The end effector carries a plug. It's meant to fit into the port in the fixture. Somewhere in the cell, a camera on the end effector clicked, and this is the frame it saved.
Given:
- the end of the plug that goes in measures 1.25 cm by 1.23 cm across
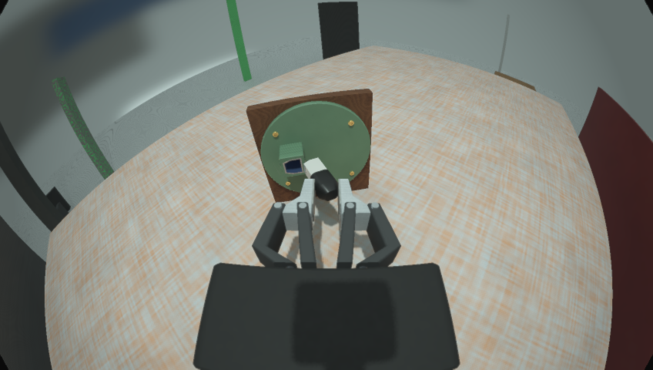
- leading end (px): (311, 165)
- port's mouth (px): (293, 166)
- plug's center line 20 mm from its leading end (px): (321, 180)
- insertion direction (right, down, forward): [-0.14, -0.68, 0.71]
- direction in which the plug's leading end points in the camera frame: [-0.43, -0.61, 0.66]
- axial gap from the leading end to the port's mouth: 3.2 mm
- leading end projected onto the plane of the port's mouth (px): (310, 163)

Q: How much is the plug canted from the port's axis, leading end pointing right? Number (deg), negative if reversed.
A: -17.5

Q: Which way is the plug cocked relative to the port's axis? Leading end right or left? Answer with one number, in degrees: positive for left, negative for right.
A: +17.5

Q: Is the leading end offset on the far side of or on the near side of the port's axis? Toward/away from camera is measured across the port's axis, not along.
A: near side

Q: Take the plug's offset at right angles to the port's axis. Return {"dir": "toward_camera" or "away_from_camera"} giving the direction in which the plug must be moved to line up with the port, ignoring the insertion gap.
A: {"dir": "away_from_camera"}

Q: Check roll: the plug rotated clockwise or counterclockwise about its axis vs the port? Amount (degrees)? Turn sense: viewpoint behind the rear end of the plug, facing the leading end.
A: 4.6 degrees clockwise
